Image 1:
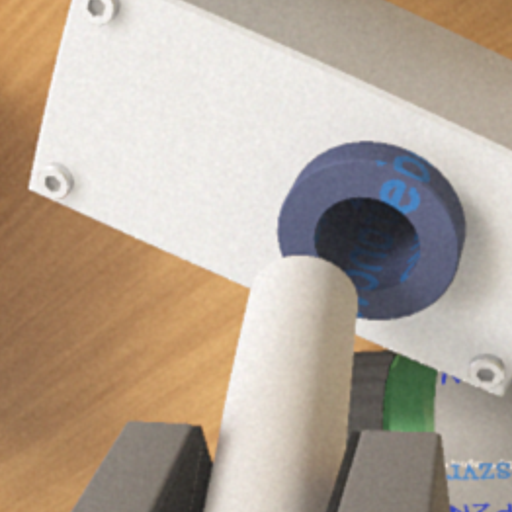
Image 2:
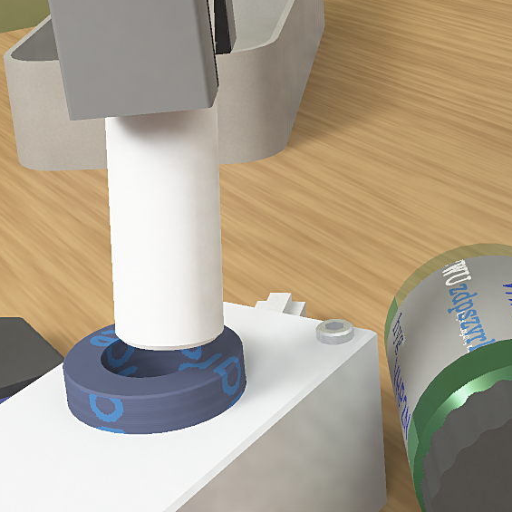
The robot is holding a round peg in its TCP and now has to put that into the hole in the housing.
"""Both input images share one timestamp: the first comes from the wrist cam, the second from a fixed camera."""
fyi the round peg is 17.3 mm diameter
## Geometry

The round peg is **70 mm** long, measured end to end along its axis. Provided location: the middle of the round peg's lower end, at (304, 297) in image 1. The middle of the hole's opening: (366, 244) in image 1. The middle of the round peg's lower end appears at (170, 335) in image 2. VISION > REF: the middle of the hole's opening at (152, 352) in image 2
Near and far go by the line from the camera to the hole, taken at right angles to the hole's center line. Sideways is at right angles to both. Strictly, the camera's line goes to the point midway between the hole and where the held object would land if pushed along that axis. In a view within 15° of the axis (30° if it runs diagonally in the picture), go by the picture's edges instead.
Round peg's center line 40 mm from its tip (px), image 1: (276, 483)
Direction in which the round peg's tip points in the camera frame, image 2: [0.03, 0.98, 0.20]

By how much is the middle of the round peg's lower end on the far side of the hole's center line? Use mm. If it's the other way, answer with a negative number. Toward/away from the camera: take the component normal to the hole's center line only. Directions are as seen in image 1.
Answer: 9

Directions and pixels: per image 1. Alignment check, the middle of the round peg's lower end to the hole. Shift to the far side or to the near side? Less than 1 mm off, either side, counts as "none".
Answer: Near side

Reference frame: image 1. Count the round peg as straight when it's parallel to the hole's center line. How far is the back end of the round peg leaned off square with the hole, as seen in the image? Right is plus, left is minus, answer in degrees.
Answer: 9°

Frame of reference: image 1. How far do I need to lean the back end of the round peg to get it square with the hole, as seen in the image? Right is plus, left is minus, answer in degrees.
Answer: -9°
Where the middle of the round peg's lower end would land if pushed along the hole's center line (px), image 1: (316, 271)
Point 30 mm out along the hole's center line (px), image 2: (132, 185)
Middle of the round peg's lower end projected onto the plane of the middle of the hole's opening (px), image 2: (175, 377)
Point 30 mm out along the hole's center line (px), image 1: (322, 360)

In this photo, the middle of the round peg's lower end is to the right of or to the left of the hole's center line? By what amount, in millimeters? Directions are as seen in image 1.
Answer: Left, 6 mm

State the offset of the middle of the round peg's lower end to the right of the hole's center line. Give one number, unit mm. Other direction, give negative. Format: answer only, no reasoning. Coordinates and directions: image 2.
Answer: 3

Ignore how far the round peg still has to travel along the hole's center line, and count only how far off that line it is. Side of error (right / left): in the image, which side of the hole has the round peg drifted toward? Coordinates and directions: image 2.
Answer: Right
